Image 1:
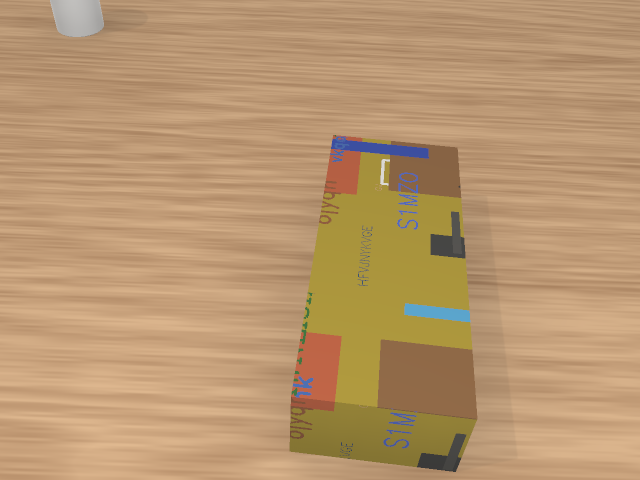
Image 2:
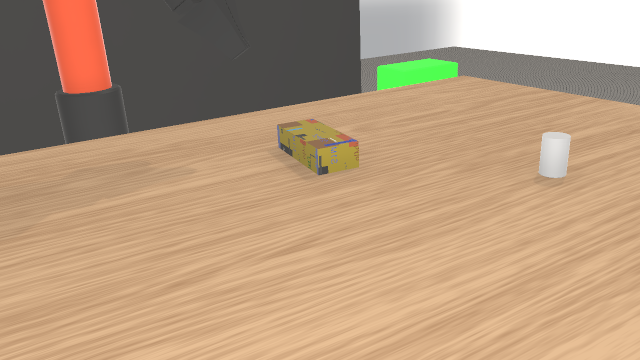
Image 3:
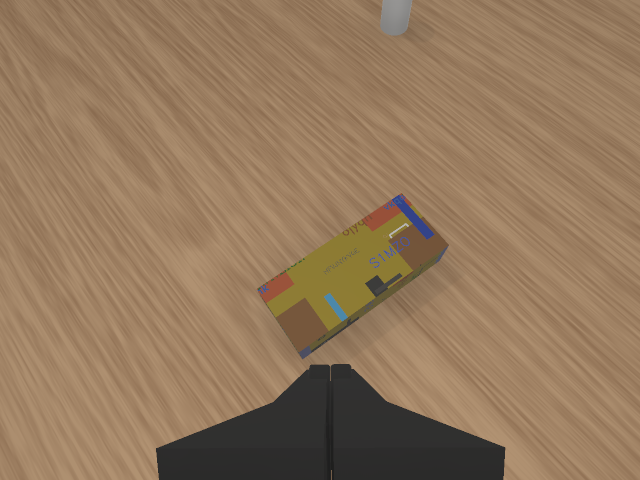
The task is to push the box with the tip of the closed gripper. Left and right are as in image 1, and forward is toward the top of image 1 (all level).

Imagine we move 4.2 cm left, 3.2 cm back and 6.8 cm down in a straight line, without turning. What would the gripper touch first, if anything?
Nothing
